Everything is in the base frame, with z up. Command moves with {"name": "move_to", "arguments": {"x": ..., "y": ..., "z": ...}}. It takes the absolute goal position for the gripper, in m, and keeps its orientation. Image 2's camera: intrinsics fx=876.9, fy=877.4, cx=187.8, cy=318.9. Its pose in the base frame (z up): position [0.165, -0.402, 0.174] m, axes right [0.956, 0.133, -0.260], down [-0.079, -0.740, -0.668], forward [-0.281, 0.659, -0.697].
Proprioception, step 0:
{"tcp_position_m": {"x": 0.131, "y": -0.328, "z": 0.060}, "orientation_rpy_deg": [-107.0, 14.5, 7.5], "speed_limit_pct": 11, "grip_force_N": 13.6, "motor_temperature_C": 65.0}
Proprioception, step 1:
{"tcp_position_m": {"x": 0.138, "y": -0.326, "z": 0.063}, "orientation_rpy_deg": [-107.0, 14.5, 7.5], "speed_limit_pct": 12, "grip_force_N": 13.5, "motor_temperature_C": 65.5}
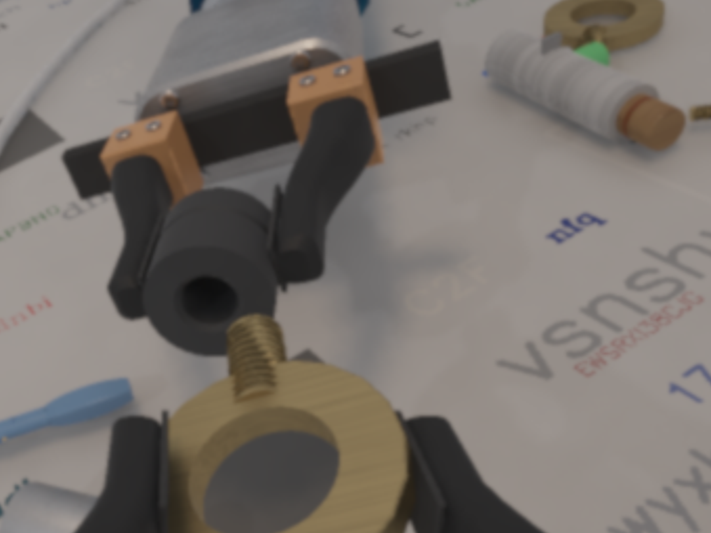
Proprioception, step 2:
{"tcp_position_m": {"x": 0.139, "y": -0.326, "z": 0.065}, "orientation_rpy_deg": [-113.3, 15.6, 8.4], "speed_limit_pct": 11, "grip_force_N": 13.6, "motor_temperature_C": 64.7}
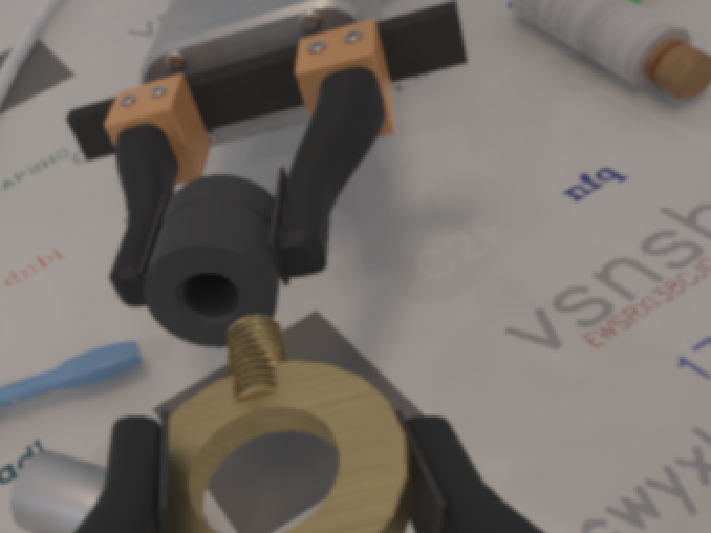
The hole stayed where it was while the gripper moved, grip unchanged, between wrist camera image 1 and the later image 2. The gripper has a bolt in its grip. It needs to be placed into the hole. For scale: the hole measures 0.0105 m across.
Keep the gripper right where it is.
{"name": "move_to", "arguments": {"x": 0.139, "y": -0.326, "z": 0.065}}

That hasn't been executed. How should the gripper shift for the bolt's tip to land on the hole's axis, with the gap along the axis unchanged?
{"name": "move_to", "arguments": {"x": 0.130, "y": -0.326, "z": 0.067}}
